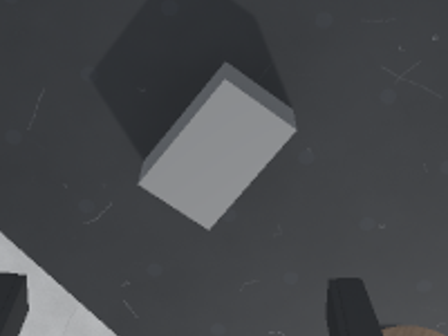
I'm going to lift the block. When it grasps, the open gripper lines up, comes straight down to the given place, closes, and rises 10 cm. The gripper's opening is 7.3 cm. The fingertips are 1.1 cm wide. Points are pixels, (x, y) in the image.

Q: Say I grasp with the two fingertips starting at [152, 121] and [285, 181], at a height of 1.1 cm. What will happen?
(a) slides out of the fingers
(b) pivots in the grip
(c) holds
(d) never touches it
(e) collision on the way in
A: c
